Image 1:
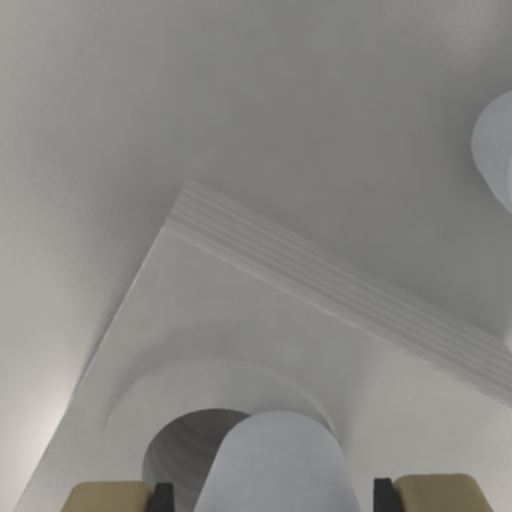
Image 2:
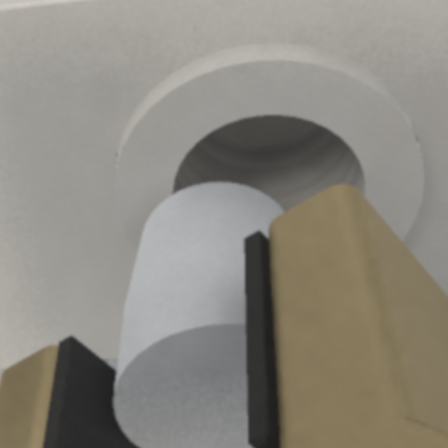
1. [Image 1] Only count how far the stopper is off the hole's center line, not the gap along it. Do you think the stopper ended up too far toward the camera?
Yes
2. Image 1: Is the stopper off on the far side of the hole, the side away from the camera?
No
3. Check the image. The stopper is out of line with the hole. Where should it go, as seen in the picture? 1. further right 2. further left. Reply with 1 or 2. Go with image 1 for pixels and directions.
2
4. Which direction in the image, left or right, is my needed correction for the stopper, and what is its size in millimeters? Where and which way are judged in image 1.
Left, 7.9 mm
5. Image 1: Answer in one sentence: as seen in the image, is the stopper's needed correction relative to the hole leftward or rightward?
Its needed correction is leftward.
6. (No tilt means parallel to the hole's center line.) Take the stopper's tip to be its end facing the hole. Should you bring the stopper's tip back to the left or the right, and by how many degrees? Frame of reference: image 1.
The left, 2°
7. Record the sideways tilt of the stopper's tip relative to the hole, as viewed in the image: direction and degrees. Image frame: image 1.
Right, 2°
